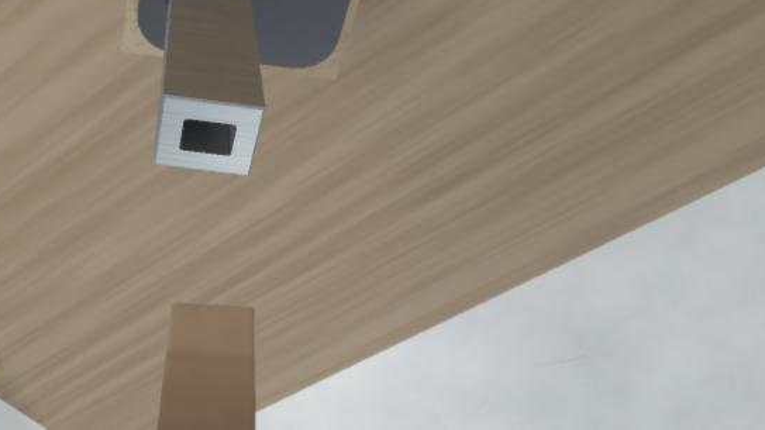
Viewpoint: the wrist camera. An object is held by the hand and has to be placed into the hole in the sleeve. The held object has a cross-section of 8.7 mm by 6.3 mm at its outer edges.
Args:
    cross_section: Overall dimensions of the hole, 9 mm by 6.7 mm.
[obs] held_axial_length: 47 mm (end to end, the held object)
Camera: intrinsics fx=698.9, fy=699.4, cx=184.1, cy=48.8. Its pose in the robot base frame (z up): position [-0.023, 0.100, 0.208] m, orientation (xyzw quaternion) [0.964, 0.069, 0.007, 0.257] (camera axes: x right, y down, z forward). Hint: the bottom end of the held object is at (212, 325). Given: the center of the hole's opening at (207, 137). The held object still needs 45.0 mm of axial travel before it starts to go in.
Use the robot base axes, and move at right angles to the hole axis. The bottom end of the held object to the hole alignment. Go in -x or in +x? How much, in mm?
1.2 mm +x
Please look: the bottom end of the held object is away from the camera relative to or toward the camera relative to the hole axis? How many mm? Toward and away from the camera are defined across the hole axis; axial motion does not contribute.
9.1 mm toward
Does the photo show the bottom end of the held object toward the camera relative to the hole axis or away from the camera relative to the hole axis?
toward
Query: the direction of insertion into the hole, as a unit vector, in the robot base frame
[0.00, 0.00, -1.00]
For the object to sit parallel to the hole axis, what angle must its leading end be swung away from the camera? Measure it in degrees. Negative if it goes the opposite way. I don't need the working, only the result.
-0.5
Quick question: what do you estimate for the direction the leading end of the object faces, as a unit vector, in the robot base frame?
[0.06, 0.00, -1.00]
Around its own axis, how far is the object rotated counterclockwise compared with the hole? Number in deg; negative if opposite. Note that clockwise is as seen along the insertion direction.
8.3
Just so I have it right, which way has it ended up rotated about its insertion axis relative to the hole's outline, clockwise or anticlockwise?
Anticlockwise
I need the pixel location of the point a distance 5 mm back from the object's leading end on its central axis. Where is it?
(210, 366)
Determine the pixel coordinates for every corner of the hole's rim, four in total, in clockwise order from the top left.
(183, 118), (237, 125), (230, 156), (178, 149)
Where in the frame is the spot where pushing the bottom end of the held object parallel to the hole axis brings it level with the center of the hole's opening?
(208, 92)
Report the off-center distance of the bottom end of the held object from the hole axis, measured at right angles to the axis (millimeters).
9.1
